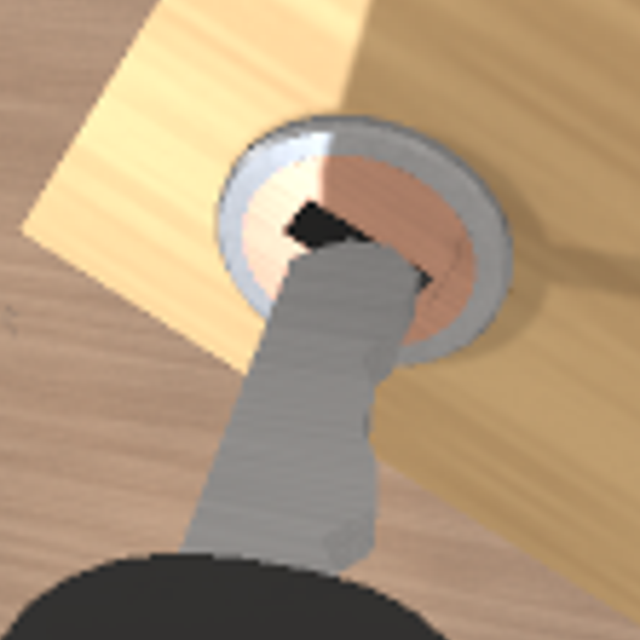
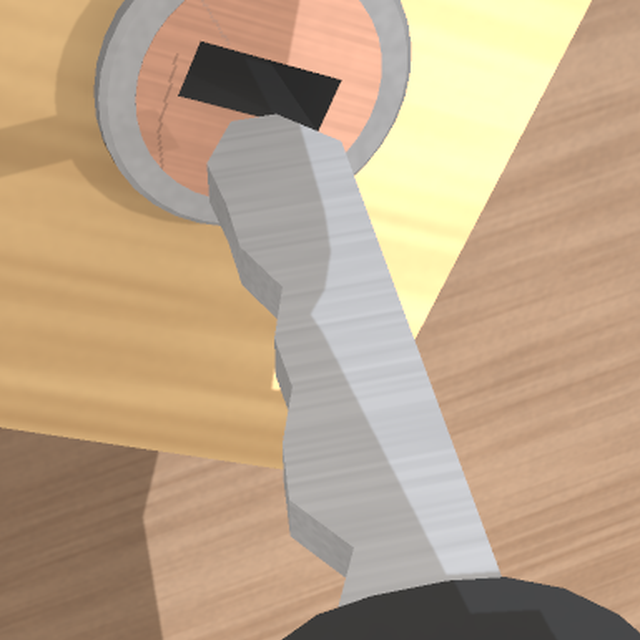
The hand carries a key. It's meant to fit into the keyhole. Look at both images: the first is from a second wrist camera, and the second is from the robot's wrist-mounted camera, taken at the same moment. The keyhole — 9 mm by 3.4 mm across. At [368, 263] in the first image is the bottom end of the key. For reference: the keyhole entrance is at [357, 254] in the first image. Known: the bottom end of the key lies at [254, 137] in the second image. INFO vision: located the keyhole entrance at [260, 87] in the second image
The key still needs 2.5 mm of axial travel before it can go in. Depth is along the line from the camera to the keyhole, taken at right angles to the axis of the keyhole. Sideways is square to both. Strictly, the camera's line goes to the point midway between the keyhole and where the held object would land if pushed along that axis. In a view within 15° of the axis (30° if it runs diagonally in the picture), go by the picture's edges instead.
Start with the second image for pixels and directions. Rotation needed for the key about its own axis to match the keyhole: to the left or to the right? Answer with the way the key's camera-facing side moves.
Right
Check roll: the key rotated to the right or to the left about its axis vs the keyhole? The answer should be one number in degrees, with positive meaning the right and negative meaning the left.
-28.4
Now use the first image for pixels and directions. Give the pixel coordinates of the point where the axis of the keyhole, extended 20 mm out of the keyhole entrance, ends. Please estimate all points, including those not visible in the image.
[258, 477]
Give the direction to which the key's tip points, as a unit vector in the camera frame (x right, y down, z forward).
[0.28, -0.50, 0.82]
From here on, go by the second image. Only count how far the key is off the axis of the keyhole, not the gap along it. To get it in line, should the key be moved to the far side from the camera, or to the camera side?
To the camera side, 0.8 mm.
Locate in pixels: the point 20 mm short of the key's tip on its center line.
[341, 406]
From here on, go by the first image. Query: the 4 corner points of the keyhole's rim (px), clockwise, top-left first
[308, 196], [434, 277], [404, 310], [281, 231]
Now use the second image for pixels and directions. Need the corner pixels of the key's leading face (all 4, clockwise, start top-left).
[230, 121], [276, 114], [277, 152], [232, 160]
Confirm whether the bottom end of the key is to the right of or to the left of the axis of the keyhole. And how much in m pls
Left, 0.0018 m
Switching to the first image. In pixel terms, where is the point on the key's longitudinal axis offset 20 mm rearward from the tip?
[313, 447]
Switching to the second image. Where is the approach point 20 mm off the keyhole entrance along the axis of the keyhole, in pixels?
[388, 280]
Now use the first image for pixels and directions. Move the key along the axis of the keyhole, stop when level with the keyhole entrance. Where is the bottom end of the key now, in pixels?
[379, 238]
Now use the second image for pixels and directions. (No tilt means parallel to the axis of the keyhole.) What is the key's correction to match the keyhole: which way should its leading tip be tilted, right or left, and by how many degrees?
Left, 9.8 degrees
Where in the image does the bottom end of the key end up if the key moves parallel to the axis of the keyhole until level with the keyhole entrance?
[240, 116]
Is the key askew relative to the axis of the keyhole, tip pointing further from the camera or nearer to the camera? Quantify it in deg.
Nearer, 7.2°
